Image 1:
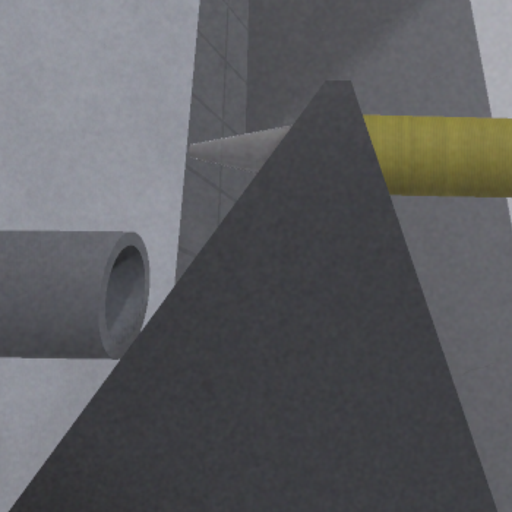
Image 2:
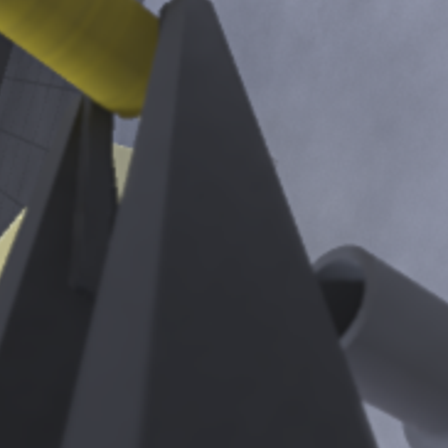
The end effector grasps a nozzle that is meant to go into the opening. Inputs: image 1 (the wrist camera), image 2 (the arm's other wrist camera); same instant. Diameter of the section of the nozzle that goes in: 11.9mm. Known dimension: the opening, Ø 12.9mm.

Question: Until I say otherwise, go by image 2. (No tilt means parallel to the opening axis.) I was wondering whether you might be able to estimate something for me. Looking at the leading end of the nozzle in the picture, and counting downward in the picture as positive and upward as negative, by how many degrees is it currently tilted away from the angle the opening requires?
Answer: +3°

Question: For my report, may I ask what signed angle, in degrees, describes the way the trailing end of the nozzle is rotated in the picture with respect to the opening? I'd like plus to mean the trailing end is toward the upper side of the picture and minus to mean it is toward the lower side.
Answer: +3°
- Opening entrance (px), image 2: (326, 305)
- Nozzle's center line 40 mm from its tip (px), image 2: (57, 6)
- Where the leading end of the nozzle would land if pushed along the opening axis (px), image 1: (189, 151)

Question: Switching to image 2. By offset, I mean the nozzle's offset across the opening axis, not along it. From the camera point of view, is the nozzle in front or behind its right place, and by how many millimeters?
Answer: Behind, 29.7 mm

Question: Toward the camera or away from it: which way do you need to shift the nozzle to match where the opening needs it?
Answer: Toward
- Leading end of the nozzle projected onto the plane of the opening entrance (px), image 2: (273, 166)
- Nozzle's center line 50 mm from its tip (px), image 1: (473, 157)
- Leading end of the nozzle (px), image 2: (272, 166)

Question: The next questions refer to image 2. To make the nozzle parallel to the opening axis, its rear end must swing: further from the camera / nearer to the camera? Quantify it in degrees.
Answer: Nearer, 1°
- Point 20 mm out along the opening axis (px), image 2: (204, 232)
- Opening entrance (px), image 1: (126, 293)
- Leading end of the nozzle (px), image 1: (191, 151)
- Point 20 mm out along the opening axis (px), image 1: (274, 296)
